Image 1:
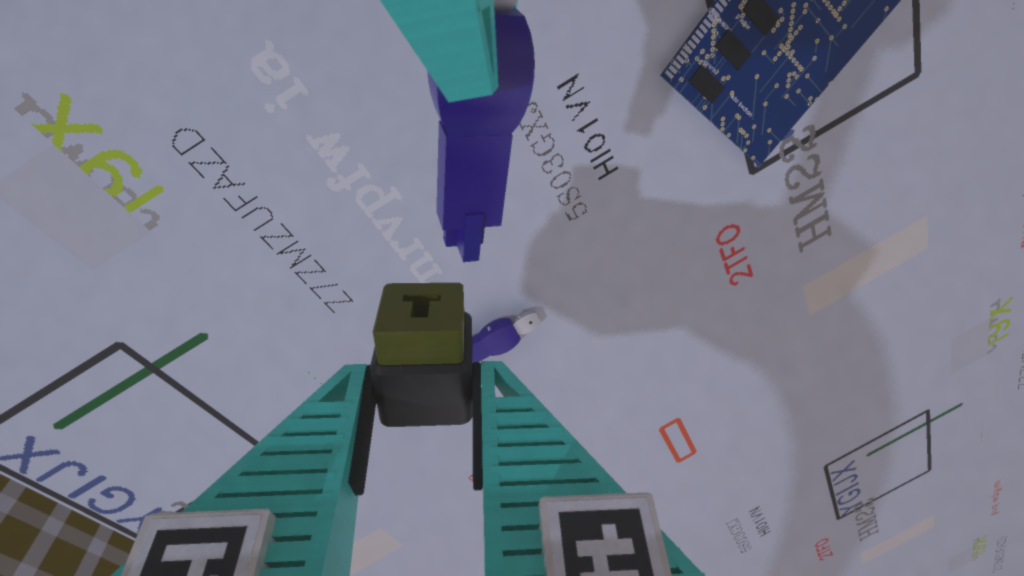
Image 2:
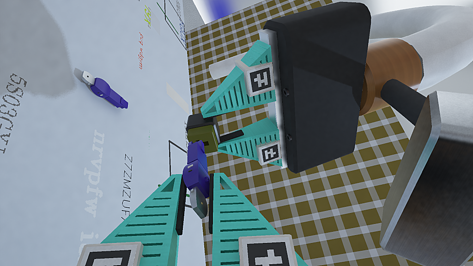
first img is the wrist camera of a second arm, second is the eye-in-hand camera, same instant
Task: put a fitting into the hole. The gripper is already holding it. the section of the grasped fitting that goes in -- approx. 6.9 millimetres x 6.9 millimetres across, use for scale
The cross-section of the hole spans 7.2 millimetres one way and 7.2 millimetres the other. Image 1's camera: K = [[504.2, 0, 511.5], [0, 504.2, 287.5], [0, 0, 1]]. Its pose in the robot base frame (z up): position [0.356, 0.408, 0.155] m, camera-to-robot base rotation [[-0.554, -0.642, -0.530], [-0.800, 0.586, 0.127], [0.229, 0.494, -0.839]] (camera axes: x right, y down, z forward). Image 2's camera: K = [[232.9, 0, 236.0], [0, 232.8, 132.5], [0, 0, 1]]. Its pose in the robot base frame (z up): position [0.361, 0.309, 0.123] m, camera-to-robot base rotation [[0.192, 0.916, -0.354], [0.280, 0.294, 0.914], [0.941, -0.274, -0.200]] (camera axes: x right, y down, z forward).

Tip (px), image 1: (466, 250)
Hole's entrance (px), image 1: (420, 305)
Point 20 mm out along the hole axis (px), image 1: (411, 208)
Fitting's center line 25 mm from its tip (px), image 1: (476, 111)
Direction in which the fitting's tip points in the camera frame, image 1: [-0.12, 0.75, 0.65]
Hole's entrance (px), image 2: (202, 144)
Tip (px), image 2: (197, 144)
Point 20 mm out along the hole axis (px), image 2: (201, 166)
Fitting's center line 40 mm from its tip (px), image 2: (198, 195)
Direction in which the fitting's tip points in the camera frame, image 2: [-0.16, -0.46, 0.87]
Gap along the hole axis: 11.7 mm
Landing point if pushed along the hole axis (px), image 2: (198, 132)
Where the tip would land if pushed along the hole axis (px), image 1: (467, 303)

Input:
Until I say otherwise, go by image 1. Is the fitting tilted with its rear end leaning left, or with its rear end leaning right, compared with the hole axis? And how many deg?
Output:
Right, 4.3°

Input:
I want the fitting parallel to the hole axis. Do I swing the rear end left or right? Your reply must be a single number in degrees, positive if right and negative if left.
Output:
-4.3

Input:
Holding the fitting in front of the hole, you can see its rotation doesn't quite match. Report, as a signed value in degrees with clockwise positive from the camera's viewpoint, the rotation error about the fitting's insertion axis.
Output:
-13.9 degrees

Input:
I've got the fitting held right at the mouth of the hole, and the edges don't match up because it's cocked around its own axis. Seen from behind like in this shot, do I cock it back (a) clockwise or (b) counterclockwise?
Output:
a

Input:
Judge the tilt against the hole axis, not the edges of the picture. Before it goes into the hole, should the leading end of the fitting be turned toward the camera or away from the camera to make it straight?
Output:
toward

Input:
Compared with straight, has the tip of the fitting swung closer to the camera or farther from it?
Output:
farther
